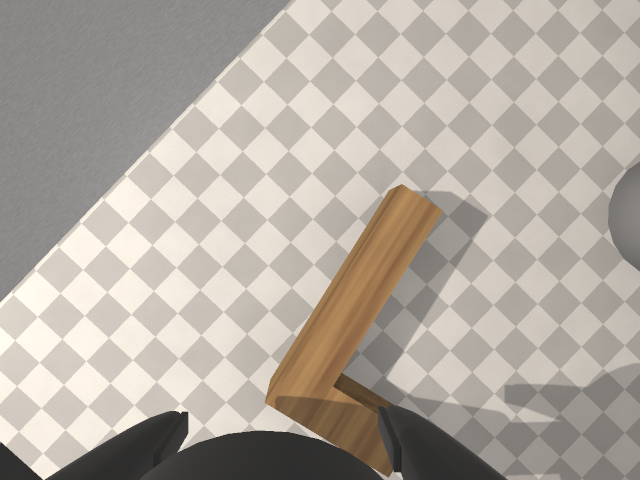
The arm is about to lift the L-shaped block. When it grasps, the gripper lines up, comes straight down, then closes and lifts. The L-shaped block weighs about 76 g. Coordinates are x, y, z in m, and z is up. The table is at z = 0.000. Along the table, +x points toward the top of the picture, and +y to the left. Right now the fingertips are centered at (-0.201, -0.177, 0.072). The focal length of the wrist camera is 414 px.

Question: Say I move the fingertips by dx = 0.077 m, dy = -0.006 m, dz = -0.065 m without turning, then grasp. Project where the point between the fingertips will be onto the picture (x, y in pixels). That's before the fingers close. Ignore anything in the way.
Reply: (301, 221)

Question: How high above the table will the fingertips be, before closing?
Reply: 0.007 m

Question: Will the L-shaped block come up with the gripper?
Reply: No.

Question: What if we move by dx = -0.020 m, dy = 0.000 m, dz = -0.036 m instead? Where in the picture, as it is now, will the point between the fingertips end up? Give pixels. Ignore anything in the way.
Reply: (288, 427)
